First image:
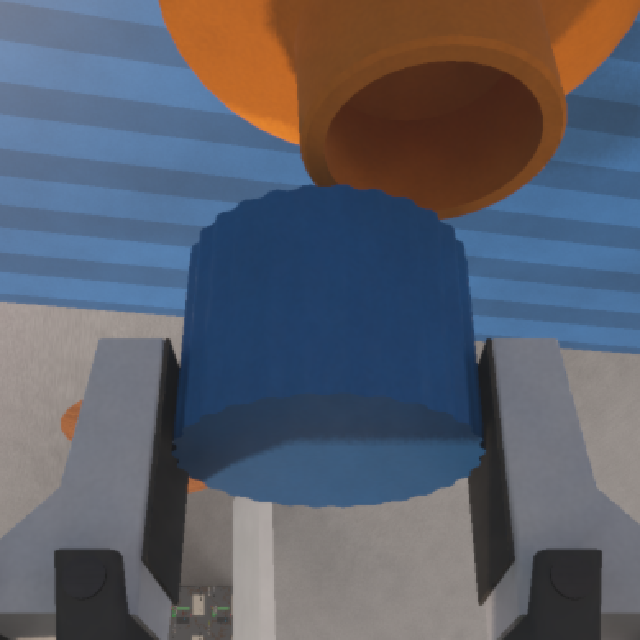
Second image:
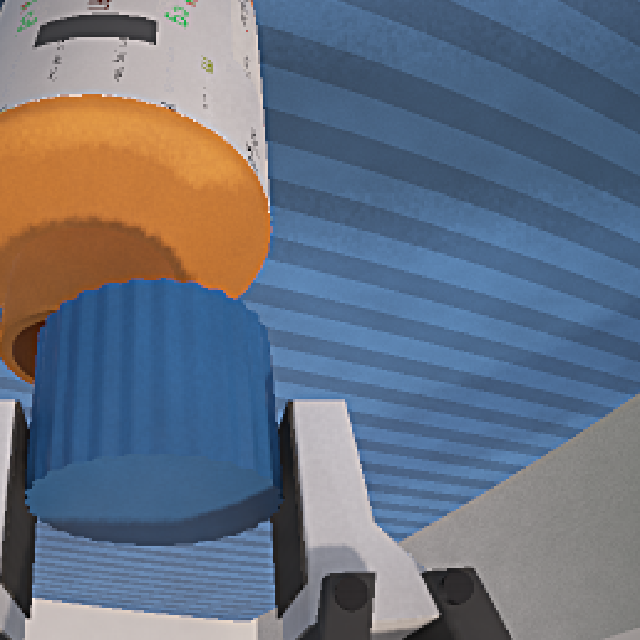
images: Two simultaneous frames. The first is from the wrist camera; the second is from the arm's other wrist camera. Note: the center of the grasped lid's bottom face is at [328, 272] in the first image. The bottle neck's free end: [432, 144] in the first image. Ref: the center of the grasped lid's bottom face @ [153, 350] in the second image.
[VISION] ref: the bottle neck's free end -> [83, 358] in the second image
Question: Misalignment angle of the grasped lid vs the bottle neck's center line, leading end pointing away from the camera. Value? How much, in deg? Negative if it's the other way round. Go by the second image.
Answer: 1
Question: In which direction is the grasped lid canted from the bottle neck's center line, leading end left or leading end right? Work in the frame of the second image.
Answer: Left
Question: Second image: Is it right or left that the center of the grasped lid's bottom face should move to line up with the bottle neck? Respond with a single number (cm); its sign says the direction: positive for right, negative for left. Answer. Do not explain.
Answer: -1.26
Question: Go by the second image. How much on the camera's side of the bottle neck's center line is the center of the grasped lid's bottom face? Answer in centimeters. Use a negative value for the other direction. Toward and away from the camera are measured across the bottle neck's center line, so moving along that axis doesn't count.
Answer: 1.83
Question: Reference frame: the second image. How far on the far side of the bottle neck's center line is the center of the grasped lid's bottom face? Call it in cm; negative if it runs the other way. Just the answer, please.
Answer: -1.83
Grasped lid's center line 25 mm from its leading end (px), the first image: [328, 433]
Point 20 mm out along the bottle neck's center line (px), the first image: [452, 270]
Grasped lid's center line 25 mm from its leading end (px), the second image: [153, 485]
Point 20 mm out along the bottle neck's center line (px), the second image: [73, 450]
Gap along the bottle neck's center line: 0.81 cm
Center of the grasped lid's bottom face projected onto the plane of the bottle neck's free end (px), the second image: [156, 311]
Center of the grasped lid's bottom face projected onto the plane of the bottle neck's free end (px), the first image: [325, 226]
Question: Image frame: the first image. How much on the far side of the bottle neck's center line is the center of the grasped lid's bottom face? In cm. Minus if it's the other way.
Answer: 1.53
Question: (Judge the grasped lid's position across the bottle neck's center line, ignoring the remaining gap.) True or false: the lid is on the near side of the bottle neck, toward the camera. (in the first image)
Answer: False
